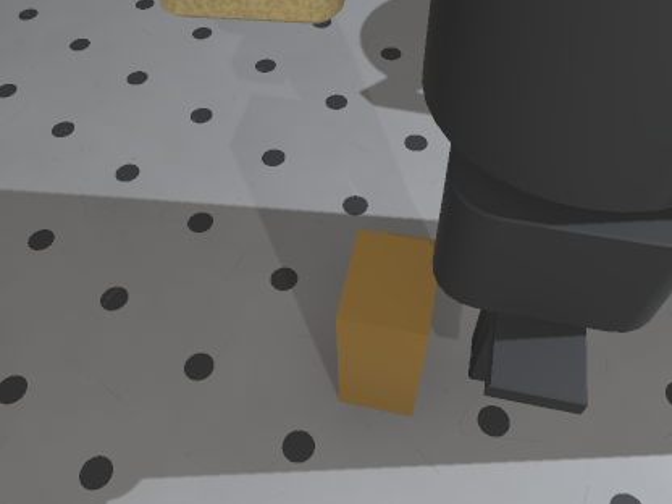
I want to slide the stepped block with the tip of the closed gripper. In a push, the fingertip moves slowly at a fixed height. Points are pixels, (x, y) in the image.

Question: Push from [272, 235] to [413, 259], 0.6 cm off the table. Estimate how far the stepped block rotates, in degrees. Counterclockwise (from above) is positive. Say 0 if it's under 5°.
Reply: -26

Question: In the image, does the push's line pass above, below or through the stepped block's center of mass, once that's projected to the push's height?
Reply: Above it

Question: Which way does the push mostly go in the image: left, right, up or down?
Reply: right
